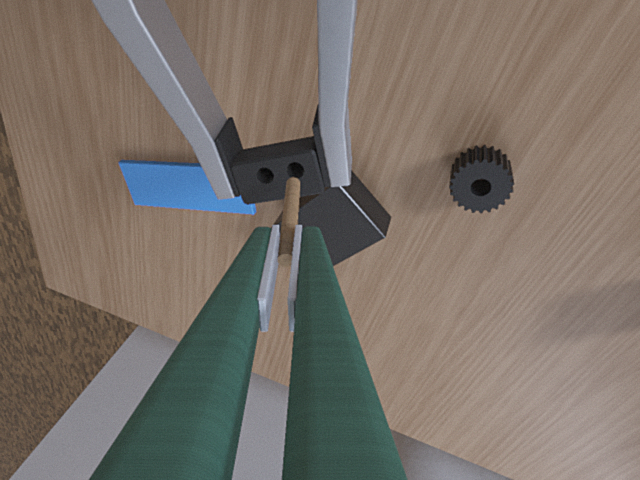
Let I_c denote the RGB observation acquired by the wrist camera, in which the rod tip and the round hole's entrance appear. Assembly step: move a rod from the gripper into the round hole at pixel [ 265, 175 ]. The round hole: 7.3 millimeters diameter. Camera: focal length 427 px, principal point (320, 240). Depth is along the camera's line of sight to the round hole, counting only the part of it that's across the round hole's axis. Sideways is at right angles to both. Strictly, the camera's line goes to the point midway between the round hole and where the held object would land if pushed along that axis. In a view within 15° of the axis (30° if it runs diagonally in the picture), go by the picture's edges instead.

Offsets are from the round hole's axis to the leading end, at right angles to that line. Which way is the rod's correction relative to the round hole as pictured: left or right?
Left
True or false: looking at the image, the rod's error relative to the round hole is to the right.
True
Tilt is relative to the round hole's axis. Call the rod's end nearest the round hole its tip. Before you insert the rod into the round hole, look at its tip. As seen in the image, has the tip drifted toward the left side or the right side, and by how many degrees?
The left side, 8.0 degrees
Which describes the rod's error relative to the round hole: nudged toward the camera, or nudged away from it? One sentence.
It's nudged toward the camera.
